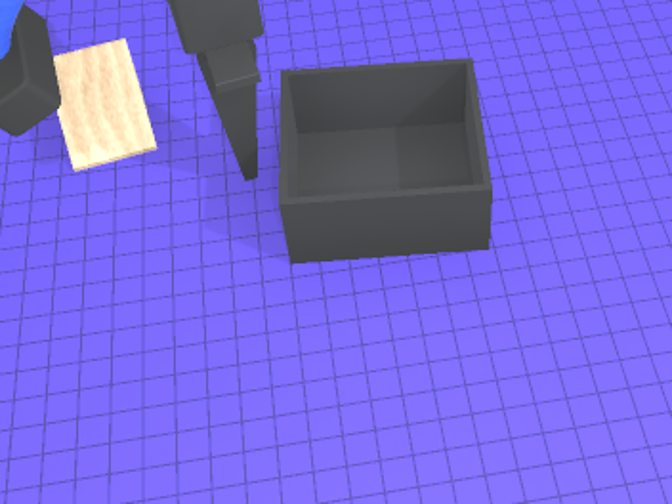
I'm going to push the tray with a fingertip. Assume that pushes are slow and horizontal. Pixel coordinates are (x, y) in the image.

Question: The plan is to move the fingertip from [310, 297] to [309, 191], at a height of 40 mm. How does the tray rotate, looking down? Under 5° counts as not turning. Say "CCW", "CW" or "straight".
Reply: CW
